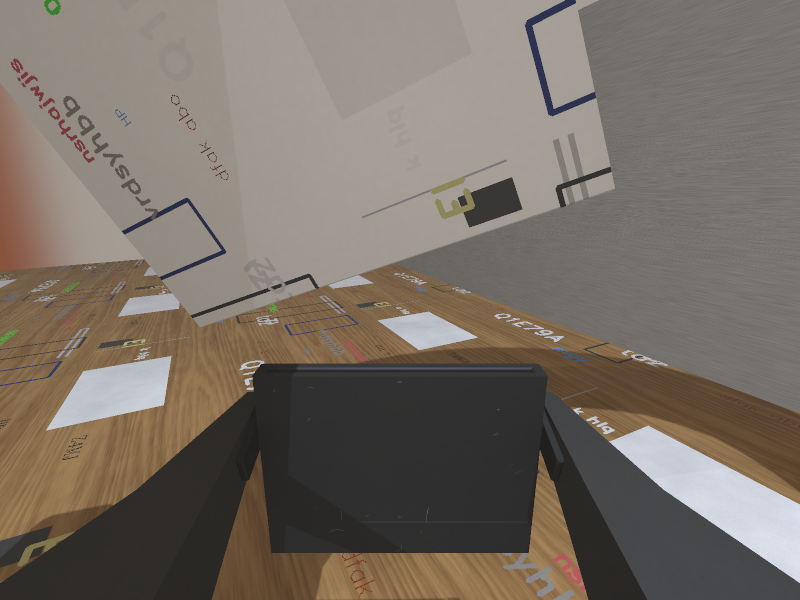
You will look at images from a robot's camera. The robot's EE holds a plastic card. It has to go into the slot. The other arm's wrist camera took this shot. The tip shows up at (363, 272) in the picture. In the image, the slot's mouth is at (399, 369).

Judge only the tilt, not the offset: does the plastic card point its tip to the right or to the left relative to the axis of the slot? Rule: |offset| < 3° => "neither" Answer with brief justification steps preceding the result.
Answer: Tip at (363, 272)
20 mm back along its center line: (268, 100)
If it were straight, that would be at (358, 83)
The difference has a component of 85.8 px to the left
At about 10.06 px/mm, that's 85.8 / 10.06 = 8.5 mm
Its rear end leans asin(8.5 / 20) = 25° that way, so its tip points to the right
=> Right
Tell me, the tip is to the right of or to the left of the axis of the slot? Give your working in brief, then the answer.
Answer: Tip at (363, 272), slot at (399, 369)
Gap along the axis ≈ 26.7 mm
Pushed straight in, it lands at (368, 466)
Its miss has a component of 31.2 px to the left
Scale that way ≈ 5.87 px/mm
Offset = 31.2 / 5.87 = 5.3 mm
=> Left
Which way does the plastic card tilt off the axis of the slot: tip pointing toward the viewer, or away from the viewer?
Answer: Away
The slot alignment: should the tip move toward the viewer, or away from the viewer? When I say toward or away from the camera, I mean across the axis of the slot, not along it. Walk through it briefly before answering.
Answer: Tip at (363, 272), slot at (399, 369)
Gap along the axis ≈ 26.7 mm
Pushed straight in, it lands at (368, 466)
Its miss has a component of 92.1 px toward the viewer
Scale that way ≈ 3.08 px/mm
Offset = 92.1 / 3.08 = 29.9 mm
=> Away
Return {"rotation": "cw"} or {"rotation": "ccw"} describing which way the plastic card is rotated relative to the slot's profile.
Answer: {"rotation": "cw"}
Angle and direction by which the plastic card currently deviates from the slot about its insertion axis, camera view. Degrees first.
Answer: 15° clockwise
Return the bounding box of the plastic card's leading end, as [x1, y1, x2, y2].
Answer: [207, 192, 599, 325]
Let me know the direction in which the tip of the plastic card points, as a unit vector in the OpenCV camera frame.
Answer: [0.42, 0.80, 0.43]
